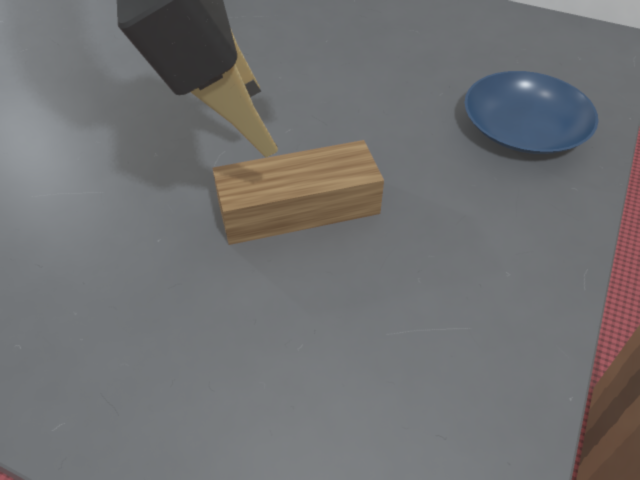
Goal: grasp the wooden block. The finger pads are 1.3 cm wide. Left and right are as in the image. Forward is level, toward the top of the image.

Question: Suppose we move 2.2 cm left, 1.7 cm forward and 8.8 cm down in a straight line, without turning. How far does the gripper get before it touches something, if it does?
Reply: About 6.3 cm
